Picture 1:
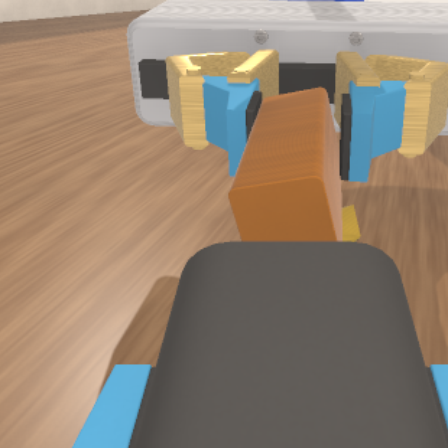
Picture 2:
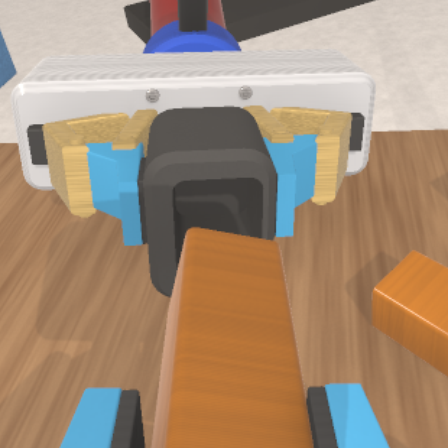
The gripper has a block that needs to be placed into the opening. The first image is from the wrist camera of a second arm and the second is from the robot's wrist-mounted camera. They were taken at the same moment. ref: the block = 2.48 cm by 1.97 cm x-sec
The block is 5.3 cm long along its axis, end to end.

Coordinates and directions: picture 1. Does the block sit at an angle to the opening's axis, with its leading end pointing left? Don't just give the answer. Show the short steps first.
Leading end at (286, 234)
50 mm back along its center line: (301, 133)
If it were straight, that would be at (288, 127)
The difference has a component of 13.3 px right
At about 3.38 px/mm, that's 13.3 / 3.38 = 3.9 mm
Its rear end leans asin(3.9 / 50) = 4° that way, so its leading end points left
Final answer: Yes

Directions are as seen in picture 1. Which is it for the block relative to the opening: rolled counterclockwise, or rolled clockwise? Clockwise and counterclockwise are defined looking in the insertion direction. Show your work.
Across its leading end, its midline runs from (241, 240) to (334, 227)
Matched to the opening, that would run from (239, 231) to (334, 236)
So it's rolled about 13° clockwise
Final answer: Clockwise

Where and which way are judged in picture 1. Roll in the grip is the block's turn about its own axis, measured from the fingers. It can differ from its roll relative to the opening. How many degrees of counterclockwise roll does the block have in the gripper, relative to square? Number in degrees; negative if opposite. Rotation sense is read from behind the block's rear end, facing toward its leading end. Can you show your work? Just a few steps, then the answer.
Across its leading end, its midline runs from (241, 240) to (334, 227)
Square in the fingers, that would run from (239, 231) to (334, 236)
So it's rolled about 13° clockwise
Final answer: -13

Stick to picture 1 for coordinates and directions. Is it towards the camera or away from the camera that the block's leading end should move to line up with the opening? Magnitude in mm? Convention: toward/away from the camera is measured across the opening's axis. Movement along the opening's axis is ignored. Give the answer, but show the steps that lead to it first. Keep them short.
Picture 1: leading end at (286, 234), opening at (280, 333)
Picture 2: leading end at (222, 280), opening at (218, 227)
Let g be the gap along the axis, d the offset away from picture 1's camera, and s the offset to the right in picture 1
s ≈ 0.9 mm
In picture 1 it looks 18.8 mm out along the axis: 0.74 g - 0.67 d = 18.8
In picture 2 it looks 11.2 mm out along the axis: 0.54 g + 0.84 d - 0.07 s = 11.2
Solving: g = 23.7 mm, d = -1.8 mm
Final answer: 1.8 mm away
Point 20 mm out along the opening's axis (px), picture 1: (281, 253)
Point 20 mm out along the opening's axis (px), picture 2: (225, 276)
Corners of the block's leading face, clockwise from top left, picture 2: (187, 224), (282, 241), (253, 330), (166, 316)
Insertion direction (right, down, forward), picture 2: [-0.10, -0.38, 0.92]
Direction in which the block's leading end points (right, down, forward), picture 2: [-0.02, -0.42, 0.91]
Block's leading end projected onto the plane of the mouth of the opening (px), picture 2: (214, 221)
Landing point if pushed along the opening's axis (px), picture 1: (285, 325)

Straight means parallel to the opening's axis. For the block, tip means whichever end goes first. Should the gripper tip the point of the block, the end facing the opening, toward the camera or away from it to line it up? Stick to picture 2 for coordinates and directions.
Away from it

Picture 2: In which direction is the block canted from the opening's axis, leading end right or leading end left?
Right
